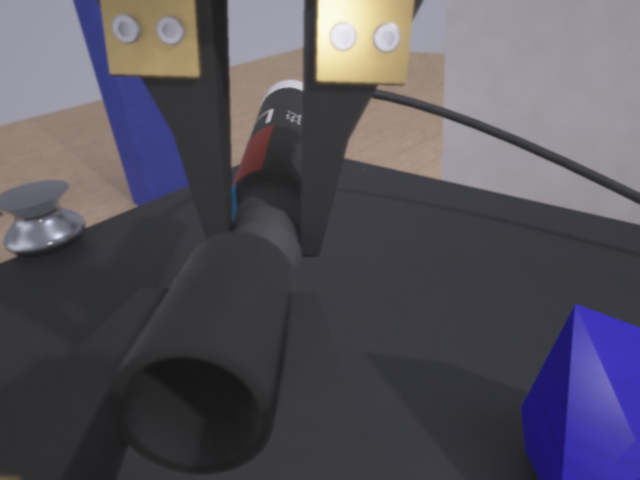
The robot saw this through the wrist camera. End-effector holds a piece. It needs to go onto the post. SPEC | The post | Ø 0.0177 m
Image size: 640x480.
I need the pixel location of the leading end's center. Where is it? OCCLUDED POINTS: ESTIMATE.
(240, 281)

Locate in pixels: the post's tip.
(259, 272)

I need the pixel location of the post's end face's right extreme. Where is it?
(290, 278)

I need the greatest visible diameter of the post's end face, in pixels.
64 px

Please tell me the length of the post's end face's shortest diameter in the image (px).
52 px

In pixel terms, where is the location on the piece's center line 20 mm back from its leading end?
(217, 342)

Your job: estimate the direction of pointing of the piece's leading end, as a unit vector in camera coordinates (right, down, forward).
[0.04, -0.40, 0.91]

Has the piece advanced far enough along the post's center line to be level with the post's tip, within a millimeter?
no

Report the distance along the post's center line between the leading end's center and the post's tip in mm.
10 mm

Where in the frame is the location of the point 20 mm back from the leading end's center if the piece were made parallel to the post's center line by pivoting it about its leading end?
(222, 356)

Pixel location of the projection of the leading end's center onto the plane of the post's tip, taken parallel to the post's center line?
(247, 253)

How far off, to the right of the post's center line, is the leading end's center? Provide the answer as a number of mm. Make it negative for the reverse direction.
-3

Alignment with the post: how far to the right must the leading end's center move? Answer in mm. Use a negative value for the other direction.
3

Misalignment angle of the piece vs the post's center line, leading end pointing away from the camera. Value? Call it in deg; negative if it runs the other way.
7

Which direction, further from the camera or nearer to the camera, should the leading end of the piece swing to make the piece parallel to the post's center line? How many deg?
nearer, 7 degrees

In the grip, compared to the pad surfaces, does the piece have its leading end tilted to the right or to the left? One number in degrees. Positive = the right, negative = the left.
2

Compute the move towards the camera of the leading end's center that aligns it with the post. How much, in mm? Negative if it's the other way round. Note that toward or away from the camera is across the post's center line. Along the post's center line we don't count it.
-4

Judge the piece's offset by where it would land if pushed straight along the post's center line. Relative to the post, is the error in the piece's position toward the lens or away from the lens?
Toward the lens

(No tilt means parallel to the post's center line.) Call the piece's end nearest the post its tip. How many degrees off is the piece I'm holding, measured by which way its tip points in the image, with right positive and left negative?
3°
